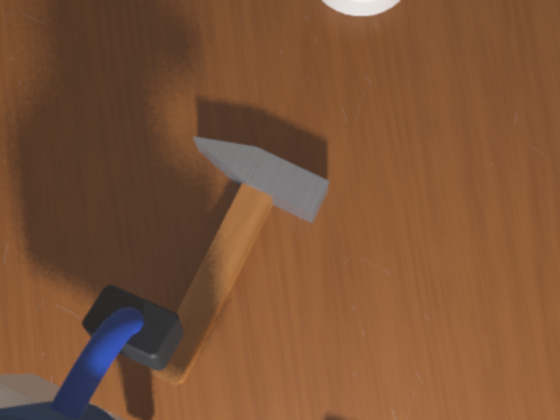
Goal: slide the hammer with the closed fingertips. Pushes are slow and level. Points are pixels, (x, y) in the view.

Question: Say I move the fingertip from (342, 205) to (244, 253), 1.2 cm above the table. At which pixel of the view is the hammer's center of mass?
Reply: (265, 188)

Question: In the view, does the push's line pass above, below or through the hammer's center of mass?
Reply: Below it

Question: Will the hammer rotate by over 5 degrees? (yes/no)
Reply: yes
